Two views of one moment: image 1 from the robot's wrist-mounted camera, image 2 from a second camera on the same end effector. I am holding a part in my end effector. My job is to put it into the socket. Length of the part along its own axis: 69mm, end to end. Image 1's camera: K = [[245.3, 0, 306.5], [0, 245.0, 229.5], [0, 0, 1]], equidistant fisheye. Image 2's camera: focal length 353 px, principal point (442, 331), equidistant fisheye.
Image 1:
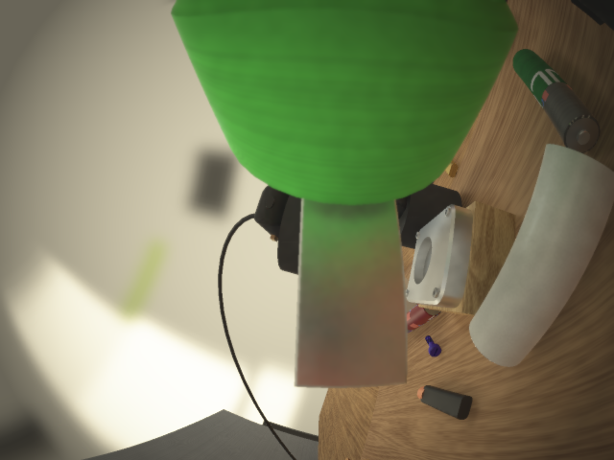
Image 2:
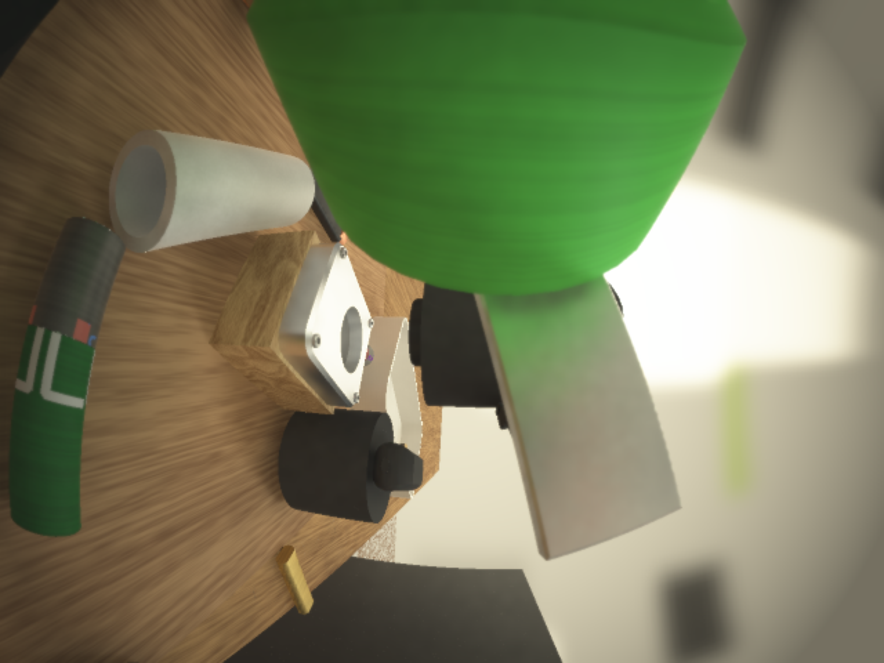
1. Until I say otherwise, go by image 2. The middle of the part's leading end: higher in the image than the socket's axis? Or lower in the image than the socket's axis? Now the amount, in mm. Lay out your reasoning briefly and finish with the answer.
Tip at (414, 332), socket at (352, 339)
Gap along the axis ≈ 29.7 mm
Pushed straight in, it lands at (344, 330)
Its miss has a component of 9.1 px toward the top of the picture
Scale that way ≈ 2.31 px/mm
Offset = 9.1 / 2.31 = 3.9 mm
Answer: 3.9 mm higher
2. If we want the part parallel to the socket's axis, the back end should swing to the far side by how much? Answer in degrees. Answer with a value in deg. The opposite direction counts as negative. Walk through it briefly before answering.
If it were straight, the part would be seen about 81° from end-on
It's seen about 81° from end-on
Its back end leans 81 - 81 = 0°
Answer: 0
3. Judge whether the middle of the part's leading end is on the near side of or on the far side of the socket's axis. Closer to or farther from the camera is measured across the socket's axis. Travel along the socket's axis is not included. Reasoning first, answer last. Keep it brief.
Image 2: tip at (414, 332), socket at (352, 339)
Image 1: tip at (381, 242), socket at (422, 260)
Let g be the gap along the axis, d the offset away from image 2's camera, and s the offset downward in image 2
s ≈ -3.9 mm
In image 2 it looks 24.6 mm out along the axis: 0.94 g + 0.33 d = 24.6
In image 1 it looks -4.1 mm across the axis (down is positive): 0.68 d - 0.73 s = -4.1
Solving: g = 29.8 mm, d = -10.2 mm
Answer: near side
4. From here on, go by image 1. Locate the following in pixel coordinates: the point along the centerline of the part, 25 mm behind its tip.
(338, 232)
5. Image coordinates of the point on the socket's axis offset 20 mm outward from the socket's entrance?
(392, 253)
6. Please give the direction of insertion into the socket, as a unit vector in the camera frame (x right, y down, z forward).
[0.96, 0.23, -0.18]
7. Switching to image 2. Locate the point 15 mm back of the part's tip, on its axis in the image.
(451, 333)
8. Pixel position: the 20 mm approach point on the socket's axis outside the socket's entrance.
(395, 341)
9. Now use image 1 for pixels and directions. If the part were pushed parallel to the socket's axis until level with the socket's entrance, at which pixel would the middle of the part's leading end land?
(429, 254)
